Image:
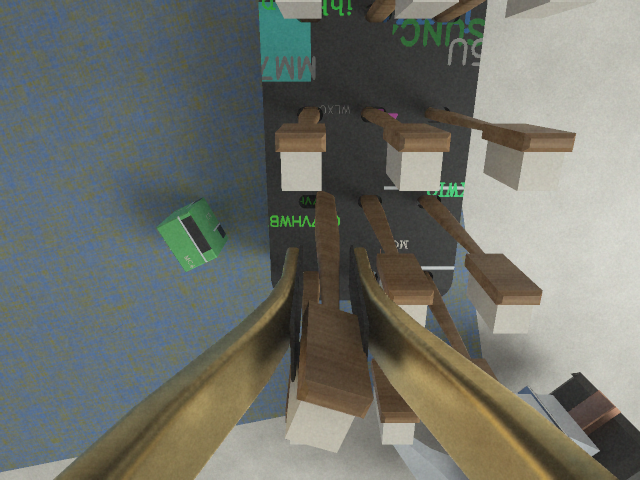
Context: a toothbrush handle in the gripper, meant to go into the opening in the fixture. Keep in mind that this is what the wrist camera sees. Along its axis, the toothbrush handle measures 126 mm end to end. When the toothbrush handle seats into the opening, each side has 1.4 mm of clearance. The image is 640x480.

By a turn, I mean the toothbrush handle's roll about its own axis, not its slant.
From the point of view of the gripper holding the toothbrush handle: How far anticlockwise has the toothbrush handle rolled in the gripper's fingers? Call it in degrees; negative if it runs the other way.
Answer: -20
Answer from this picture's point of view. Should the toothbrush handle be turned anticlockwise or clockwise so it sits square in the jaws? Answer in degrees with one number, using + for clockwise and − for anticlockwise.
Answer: -20
